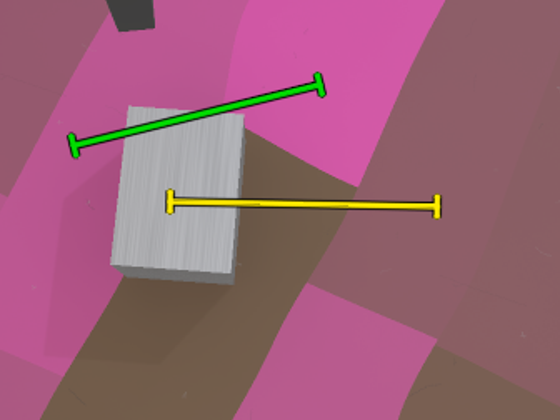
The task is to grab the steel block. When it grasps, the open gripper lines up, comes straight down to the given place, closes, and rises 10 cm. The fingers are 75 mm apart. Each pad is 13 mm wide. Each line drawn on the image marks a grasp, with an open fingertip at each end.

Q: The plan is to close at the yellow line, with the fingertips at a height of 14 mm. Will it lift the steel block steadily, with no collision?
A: No
